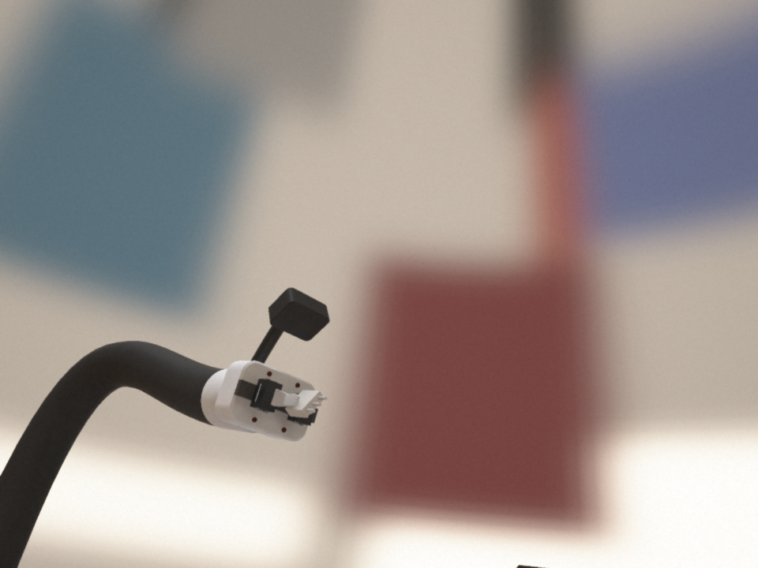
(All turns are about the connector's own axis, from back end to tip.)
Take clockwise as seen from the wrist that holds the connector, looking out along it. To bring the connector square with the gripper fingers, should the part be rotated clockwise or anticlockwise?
clockwise
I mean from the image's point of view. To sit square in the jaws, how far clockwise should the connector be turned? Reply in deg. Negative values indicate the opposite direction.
-31
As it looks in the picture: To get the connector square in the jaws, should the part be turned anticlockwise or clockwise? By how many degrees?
anticlockwise, 31°
